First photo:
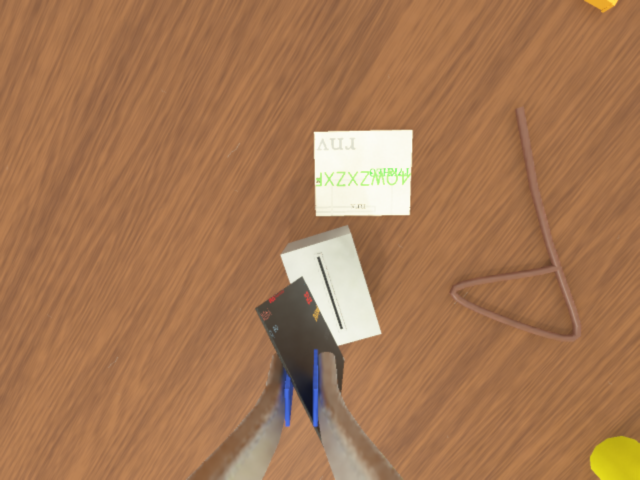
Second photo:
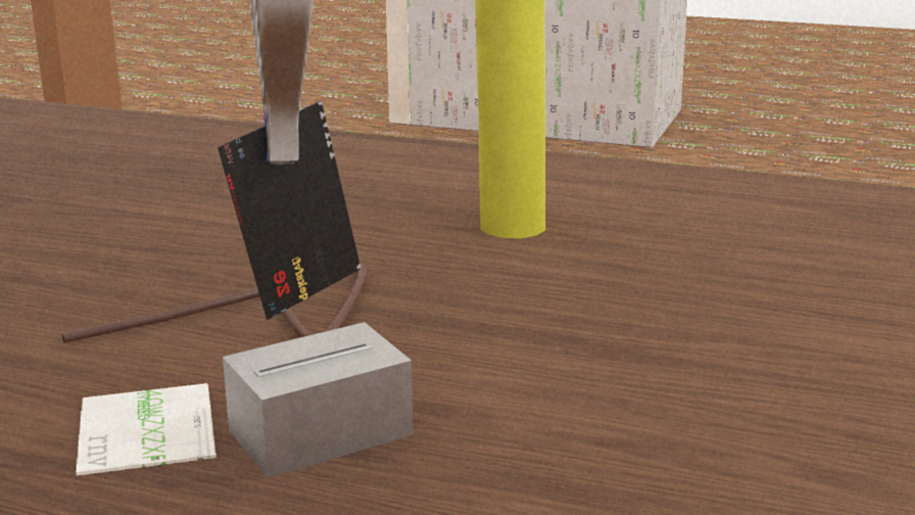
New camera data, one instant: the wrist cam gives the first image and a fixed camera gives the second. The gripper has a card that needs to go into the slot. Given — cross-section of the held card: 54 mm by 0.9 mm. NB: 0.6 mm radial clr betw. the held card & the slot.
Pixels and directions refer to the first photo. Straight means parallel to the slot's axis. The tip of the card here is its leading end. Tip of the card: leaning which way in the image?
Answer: Right
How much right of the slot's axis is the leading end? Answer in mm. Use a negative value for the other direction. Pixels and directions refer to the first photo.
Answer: -4.3
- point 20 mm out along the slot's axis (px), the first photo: [330, 304]
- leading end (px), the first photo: [322, 317]
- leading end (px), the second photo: [314, 293]
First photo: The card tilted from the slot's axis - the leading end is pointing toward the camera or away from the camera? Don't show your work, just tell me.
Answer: away
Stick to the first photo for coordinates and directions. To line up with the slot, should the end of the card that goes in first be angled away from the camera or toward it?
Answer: toward
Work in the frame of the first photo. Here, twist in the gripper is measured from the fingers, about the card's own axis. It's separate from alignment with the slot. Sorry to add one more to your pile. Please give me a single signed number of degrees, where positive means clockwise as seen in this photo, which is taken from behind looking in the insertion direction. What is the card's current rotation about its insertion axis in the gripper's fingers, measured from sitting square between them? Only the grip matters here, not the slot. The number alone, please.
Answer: -28
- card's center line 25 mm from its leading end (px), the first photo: [317, 329]
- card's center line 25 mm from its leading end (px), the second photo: [302, 246]
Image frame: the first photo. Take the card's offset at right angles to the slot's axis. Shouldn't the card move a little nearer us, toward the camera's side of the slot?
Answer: Yes
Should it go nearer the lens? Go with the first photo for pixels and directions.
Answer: Yes
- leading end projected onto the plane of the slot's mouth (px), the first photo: [324, 296]
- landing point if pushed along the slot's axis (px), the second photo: [318, 361]
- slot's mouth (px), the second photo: [314, 357]
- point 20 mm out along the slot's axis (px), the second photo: [311, 319]
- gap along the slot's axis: 34.9 mm
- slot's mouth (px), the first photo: [330, 293]
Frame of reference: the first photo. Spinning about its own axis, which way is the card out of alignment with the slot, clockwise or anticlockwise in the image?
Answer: It's out anticlockwise.
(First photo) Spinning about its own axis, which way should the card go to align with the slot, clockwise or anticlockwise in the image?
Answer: It should go clockwise.
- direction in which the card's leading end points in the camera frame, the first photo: [0.11, 0.00, 0.99]
